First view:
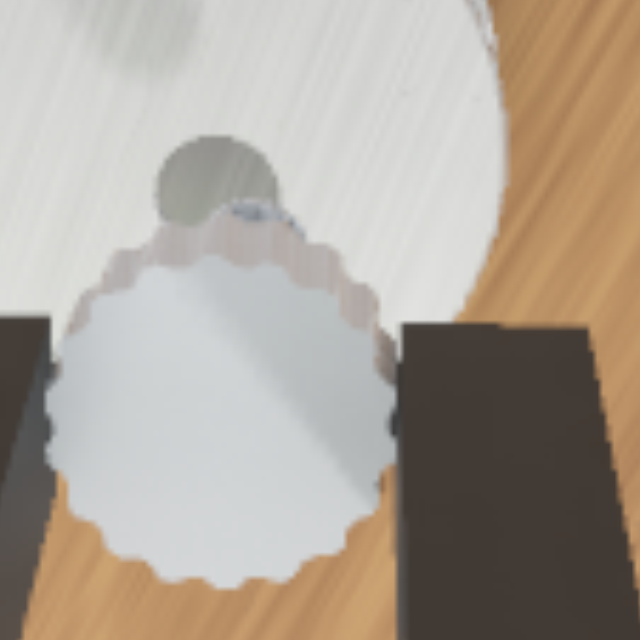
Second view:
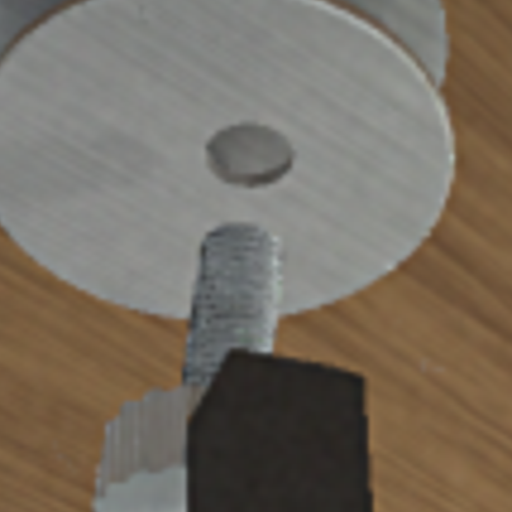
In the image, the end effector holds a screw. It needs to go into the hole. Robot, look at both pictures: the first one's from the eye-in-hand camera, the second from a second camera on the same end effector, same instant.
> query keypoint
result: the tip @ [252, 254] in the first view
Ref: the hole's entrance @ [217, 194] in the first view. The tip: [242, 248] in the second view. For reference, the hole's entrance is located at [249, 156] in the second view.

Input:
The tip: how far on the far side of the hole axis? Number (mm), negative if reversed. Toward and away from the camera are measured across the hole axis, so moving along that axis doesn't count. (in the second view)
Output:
-4

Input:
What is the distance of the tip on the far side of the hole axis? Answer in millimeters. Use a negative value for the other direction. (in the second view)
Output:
-4

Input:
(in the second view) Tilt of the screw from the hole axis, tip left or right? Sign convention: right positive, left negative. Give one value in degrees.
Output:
4

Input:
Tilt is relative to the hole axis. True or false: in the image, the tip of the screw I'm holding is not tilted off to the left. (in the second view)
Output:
True

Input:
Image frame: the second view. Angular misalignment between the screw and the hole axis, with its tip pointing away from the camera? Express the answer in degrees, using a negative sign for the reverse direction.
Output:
1

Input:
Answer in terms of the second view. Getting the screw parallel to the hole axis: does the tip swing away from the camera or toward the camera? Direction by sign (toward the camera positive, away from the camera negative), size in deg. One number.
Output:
1

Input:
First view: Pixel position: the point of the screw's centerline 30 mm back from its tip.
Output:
[220, 421]

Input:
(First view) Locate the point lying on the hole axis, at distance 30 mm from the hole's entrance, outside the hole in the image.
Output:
[185, 366]

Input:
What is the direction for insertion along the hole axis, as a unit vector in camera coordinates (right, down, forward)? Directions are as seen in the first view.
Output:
[0.07, -0.37, 0.93]

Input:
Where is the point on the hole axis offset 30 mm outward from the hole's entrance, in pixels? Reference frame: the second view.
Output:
[240, 403]

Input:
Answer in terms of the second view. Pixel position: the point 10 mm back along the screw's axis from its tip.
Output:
[231, 332]

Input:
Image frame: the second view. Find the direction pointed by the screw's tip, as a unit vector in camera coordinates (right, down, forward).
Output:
[0.11, -0.83, 0.55]

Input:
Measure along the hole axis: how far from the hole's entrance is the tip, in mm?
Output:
15 mm

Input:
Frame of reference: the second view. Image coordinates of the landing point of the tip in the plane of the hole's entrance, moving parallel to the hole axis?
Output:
[246, 130]

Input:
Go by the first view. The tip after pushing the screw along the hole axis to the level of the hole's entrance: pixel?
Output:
[262, 177]

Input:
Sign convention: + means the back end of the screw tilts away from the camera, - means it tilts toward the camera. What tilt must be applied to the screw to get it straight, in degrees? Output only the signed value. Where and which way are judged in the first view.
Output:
+4

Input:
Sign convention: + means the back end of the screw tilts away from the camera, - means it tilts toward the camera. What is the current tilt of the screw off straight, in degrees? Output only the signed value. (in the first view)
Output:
-4

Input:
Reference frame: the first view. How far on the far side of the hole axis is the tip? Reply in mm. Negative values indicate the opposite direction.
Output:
-2

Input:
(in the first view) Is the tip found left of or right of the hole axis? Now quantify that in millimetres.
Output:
right, 3 mm
